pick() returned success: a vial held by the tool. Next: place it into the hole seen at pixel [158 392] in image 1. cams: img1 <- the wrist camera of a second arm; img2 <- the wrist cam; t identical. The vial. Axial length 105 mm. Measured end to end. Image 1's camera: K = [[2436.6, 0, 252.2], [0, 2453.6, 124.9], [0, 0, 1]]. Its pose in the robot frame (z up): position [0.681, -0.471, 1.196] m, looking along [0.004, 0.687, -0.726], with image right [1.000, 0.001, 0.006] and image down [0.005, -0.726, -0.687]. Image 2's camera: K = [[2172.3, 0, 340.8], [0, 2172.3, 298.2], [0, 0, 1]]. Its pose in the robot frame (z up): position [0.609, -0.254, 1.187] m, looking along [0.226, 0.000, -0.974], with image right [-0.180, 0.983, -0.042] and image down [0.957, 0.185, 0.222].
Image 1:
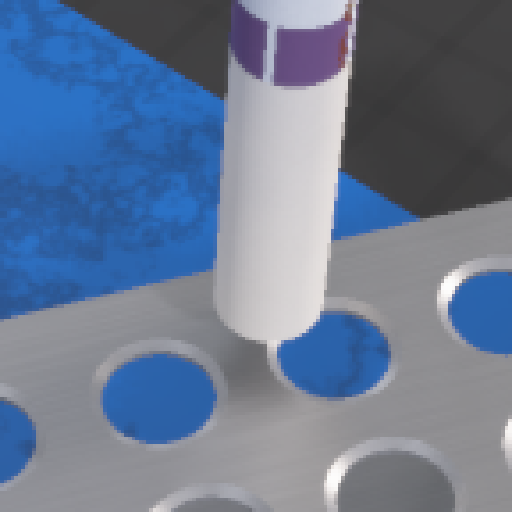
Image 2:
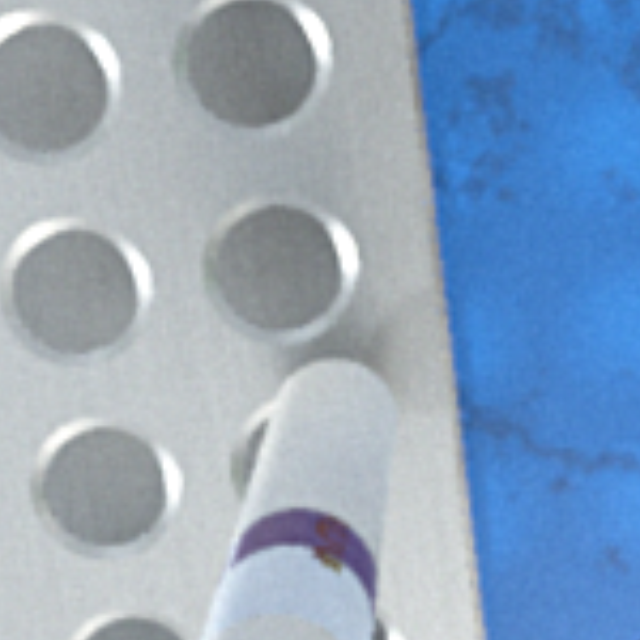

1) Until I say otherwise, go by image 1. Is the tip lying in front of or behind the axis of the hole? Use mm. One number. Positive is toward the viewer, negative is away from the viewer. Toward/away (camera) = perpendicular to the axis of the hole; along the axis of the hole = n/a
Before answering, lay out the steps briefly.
Image 1: tip at [267, 302], hole at [158, 392]
Image 2: tip at [336, 416], hole at [278, 270]
Let g be the gap along the axis, d the offset away from image 1's camera, and s the offset to the right in image 1
s ≈ 15.5 mm
In image 1 it looks 11.9 mm out along the axis: 0.61 g + 0.8 d - 0.03 s = 11.9
In image 2 it looks 12.5 mm across the axis (right is positive): 0.99 d + 0.16 s = 12.5
Solving: g = 7.0 mm, d = 10.1 mm
Final answer: -10.1
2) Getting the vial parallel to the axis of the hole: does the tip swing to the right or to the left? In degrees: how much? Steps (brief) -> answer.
Tip at [267, 302]
50 mm back along its center line: [290, 55]
If it were straight, that would be at [272, 50]
The difference has a component of 18.1 px to the right
At about 7.9 px/mm, that's 18.1 / 7.9 = 2.3 mm
Its tail end leans asin(2.3 / 50) = 3° that way, so its tip points to the left
Final answer: 3° right
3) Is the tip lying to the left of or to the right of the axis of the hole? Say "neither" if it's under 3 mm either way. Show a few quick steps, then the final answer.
Tip at [267, 302], hole at [158, 392]
Gap along the axis ≈ 7.1 mm
Pushed straight in, it lands at [267, 334]
Its miss has a component of 109.3 px to the right
Scale that way ≈ 7.04 px/mm
Offset = 109.3 / 7.04 = 15.5 mm
Final answer: Right
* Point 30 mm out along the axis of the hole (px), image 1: [153, 253]
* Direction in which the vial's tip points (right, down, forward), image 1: [-0.05, 0.68, 0.74]
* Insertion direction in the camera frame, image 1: [-0.01, 0.69, 0.73]
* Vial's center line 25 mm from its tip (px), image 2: [321, 486]
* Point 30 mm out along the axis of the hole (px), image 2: [260, 326]
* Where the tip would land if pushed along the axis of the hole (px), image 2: [338, 401]
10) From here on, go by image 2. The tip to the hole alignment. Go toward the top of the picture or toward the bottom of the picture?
Up
